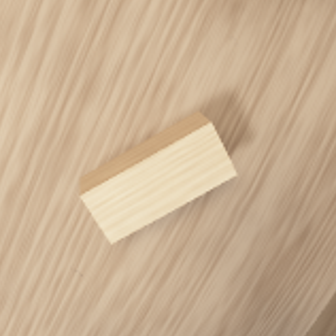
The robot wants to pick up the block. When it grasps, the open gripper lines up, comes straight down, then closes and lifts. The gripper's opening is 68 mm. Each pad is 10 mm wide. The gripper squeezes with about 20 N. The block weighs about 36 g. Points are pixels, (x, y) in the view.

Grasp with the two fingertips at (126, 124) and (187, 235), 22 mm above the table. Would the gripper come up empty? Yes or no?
No
